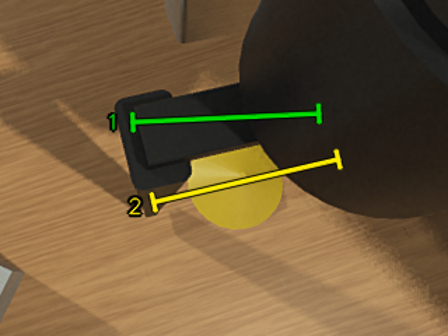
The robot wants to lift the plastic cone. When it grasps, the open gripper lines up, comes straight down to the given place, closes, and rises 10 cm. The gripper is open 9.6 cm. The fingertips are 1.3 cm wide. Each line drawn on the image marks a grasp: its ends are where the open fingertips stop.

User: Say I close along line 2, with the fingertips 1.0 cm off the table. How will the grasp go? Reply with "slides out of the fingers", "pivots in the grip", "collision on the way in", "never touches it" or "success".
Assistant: slides out of the fingers
